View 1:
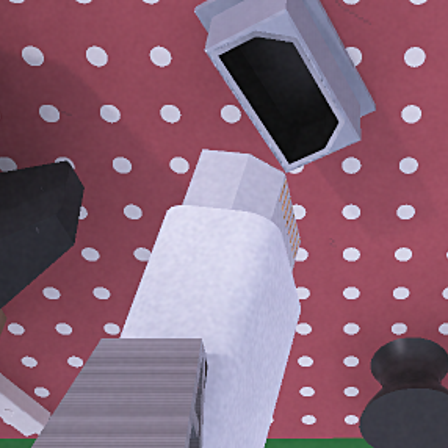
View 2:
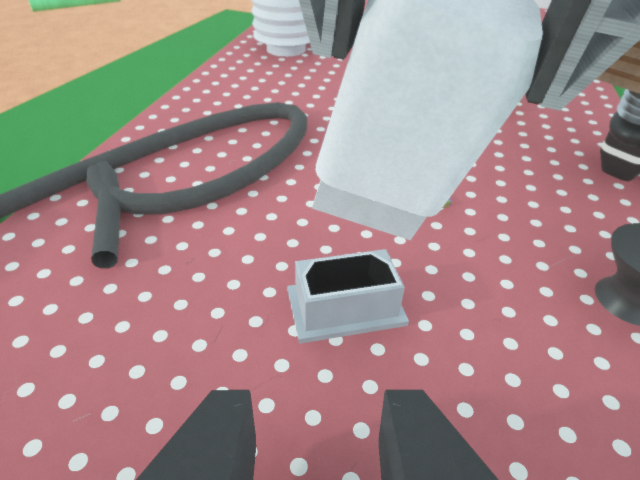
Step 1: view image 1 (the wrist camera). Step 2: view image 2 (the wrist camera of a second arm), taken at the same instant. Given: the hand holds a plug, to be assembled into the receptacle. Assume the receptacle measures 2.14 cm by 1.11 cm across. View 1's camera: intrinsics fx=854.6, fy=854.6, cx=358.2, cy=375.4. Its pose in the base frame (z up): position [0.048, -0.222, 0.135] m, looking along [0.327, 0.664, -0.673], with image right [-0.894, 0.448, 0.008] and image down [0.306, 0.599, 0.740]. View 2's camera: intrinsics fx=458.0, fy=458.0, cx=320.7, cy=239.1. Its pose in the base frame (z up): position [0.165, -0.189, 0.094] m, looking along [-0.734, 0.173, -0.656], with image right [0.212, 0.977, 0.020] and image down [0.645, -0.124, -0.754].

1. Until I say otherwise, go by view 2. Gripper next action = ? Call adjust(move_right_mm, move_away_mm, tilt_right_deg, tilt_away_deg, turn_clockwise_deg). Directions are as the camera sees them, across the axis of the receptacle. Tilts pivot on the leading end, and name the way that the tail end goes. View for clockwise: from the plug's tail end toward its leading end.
adjust(-2.3, 3.4, -13, 14, -23)
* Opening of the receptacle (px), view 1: (285, 98)
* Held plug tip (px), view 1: (257, 203)
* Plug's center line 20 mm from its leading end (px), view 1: (218, 324)
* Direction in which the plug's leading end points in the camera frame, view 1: [0.19, -0.87, 0.45]
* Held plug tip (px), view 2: (365, 205)
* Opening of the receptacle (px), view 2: (348, 273)
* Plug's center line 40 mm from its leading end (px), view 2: (451, 30)
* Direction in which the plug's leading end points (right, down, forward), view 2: [-0.22, 0.54, 0.81]
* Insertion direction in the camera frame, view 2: [-0.02, 0.75, 0.66]
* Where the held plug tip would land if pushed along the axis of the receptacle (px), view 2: (357, 283)
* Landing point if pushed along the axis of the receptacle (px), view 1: (267, 114)

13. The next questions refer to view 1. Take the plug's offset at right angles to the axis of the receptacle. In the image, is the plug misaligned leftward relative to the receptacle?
Yes

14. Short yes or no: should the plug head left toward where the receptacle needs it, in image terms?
No

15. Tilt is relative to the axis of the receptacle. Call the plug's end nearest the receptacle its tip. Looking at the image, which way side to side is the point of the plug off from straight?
Right

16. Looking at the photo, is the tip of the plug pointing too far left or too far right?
It's pointing too far right.
